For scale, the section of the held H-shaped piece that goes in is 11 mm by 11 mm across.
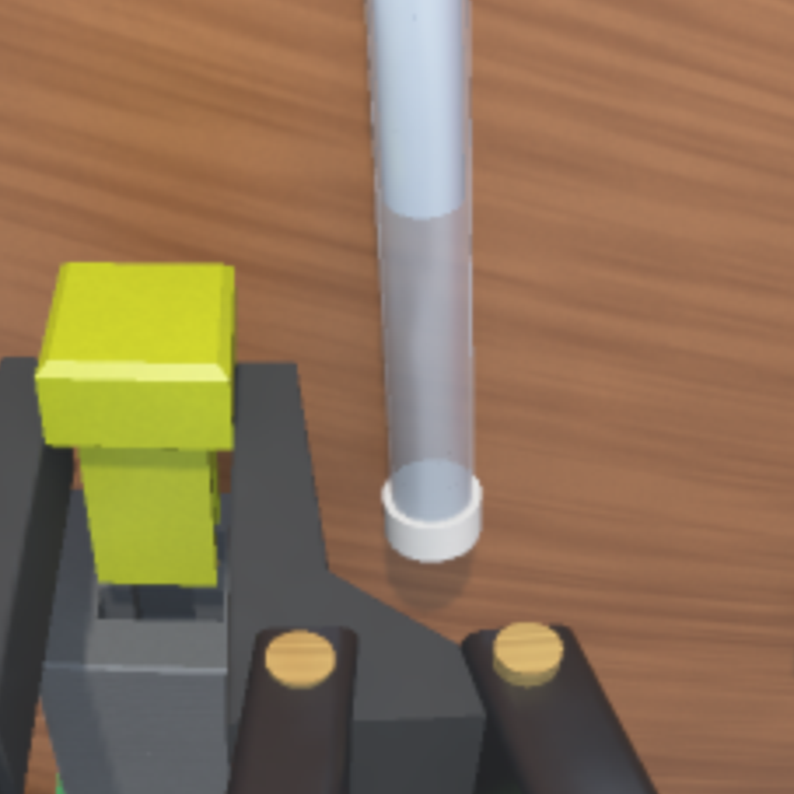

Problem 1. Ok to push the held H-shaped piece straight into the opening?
Yes. It's lined up and straight, so guide it straight in.

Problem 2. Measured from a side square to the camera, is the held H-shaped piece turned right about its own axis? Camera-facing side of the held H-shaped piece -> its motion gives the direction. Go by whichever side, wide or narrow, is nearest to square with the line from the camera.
no
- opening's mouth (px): [163, 574]
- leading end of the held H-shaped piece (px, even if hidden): [161, 545]
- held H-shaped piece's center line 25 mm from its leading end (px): [142, 350]
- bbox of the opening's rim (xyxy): [98, 529, 225, 621]
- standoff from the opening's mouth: 4.5 mm
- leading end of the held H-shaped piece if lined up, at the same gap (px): [160, 544]
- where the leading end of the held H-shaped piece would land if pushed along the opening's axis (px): [164, 574]
